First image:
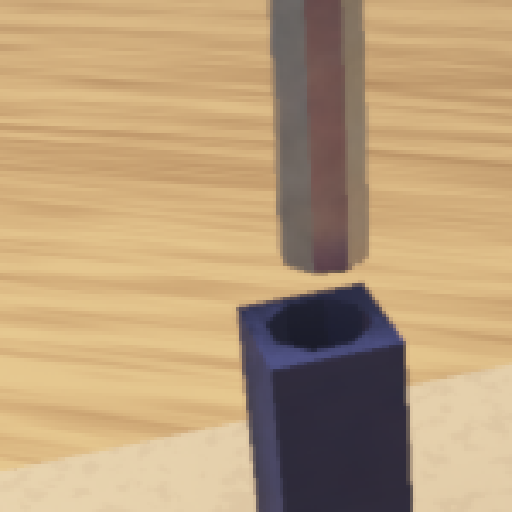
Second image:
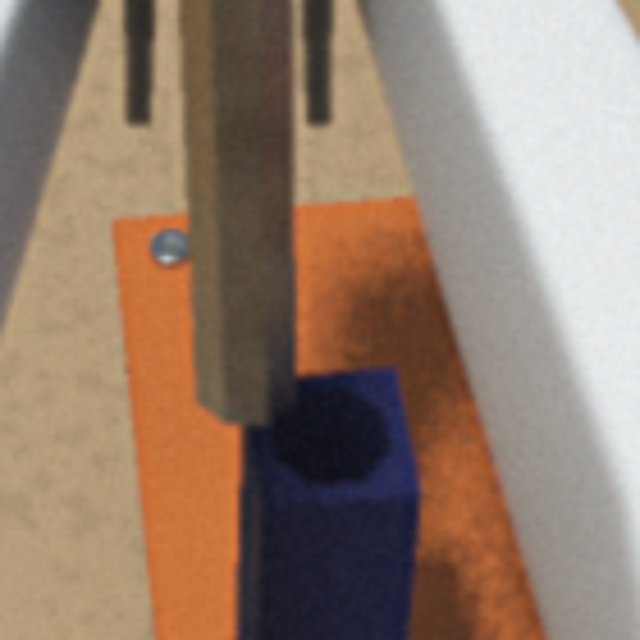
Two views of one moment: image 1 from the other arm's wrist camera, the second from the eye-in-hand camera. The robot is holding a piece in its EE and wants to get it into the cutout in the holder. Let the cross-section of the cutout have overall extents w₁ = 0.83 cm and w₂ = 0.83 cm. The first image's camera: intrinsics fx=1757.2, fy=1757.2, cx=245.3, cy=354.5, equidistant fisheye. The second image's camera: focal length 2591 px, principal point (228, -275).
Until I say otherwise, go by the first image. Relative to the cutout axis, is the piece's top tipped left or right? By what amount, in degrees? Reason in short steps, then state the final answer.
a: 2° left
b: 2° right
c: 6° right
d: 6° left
Tip at (323, 258)
20 mm back along its center line: (316, 30)
If it were straight, that would be at (307, 34)
The difference has a component of 9.9 px right
At about 12.59 px/mm, that's 9.9 / 12.59 = 0.8 mm
Its top leans asin(0.8 / 20) = 2° that way, so its tip points left
Answer: b
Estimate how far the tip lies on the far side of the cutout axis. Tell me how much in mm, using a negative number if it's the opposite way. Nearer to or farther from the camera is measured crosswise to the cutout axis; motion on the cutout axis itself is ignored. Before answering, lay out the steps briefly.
The first image: tip at (323, 258), cutout at (318, 324)
The second image: tip at (245, 388), cutout at (330, 435)
Let g be the gap along the axis, d the offset away from the first image's camera, and s the offset to the right in the first image
s ≈ 0.8 mm
In the first image it looks 5.5 mm out along the axis: 0.87 g + 0.48 d = 5.5
In the second image it looks -6.1 mm across the axis (right is positive): -1.0 d + 0.06 s = -6.1
Solving: g = 2.9 mm, d = 6.1 mm
Answer: 6.1
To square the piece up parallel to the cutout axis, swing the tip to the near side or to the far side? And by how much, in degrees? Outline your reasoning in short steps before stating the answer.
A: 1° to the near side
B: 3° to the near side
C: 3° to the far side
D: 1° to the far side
Tip at (323, 258)
20 mm back along its center line: (316, 30)
If it were straight, that would be at (307, 34)
The difference has a component of 3.6 px to the far side
At about 4.18 px/mm, that's 3.6 / 4.18 = 0.9 mm
Its top leans asin(0.9 / 20) = 3° that way, so its tip points to the near side
Answer: C
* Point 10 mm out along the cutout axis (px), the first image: (310, 213)
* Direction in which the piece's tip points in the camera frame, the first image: [0.05, 0.89, 0.46]
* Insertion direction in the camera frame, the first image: [0.09, 0.86, 0.50]
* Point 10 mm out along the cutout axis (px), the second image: (335, 341)
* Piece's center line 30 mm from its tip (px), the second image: (237, 66)
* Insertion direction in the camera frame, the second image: [-0.02, 0.80, 0.59]
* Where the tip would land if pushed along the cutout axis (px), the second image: (245, 415)
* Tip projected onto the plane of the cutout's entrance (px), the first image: (326, 288)
